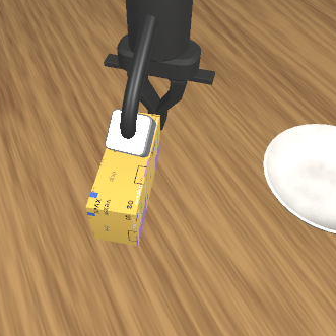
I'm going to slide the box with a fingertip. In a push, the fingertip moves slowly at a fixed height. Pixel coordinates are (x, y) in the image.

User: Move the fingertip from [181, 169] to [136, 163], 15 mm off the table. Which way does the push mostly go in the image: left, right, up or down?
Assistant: left

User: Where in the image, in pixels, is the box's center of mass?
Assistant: [128, 174]

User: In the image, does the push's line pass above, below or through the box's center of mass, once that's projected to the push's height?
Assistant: Above it

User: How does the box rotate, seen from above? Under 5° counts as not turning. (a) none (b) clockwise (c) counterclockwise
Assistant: c
